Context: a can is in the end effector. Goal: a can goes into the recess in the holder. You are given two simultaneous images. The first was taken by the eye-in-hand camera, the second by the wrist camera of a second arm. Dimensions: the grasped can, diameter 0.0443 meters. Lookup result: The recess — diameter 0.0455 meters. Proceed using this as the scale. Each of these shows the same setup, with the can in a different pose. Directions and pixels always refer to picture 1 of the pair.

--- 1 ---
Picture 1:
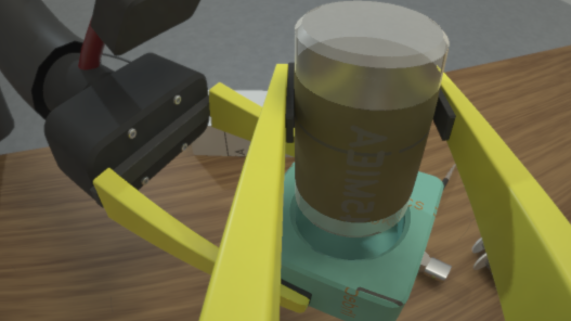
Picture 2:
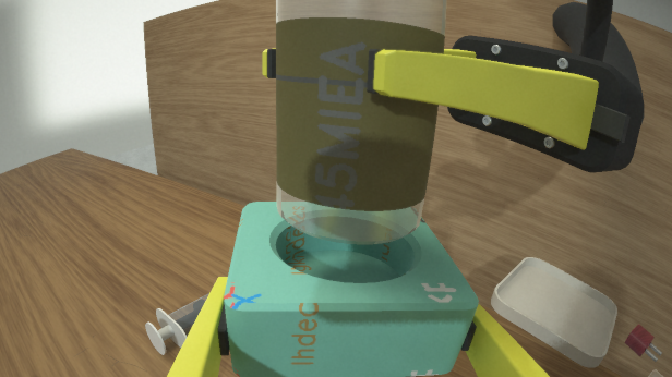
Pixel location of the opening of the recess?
[350, 210]
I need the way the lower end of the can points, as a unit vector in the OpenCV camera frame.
[-0.01, 0.86, 0.51]

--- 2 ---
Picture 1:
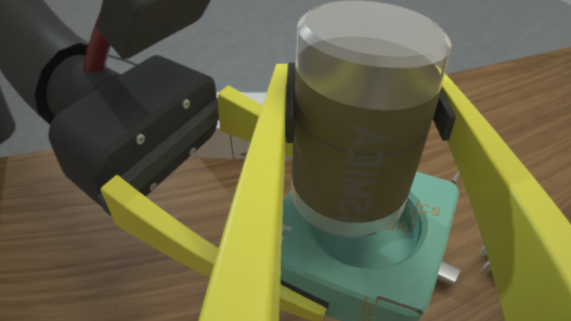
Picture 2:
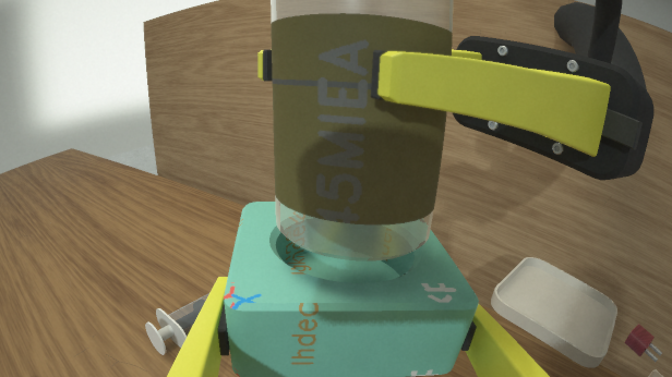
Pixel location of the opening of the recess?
[367, 217]
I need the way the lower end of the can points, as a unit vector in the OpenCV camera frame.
[-0.05, 0.86, 0.51]

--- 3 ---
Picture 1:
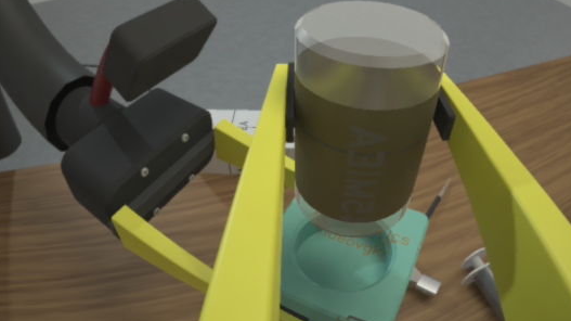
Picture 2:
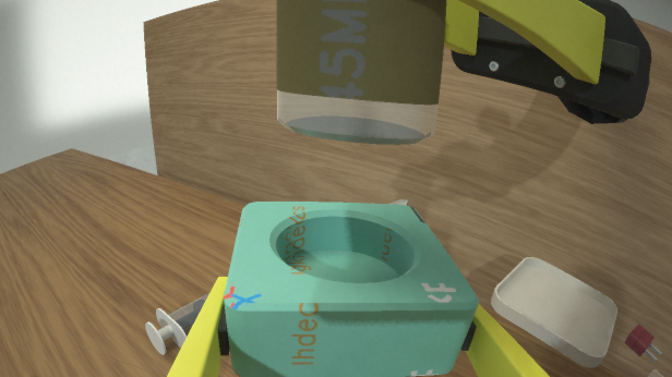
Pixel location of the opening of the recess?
[343, 245]
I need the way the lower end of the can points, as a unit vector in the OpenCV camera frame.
[-0.01, 0.86, 0.51]

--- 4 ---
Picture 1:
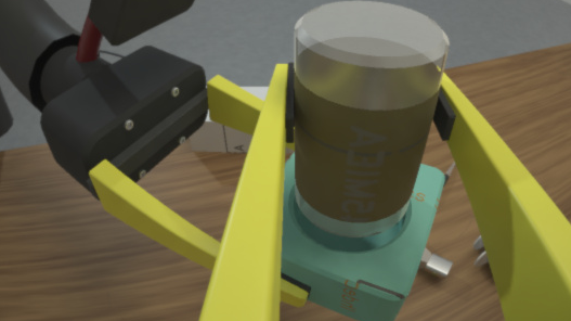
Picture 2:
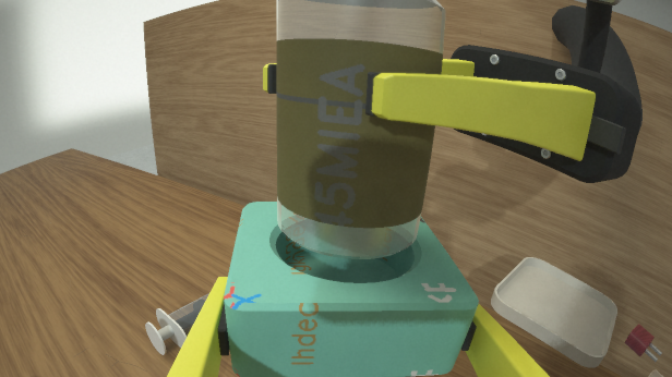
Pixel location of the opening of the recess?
[350, 201]
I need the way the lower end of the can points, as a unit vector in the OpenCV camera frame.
[-0.01, 0.86, 0.51]
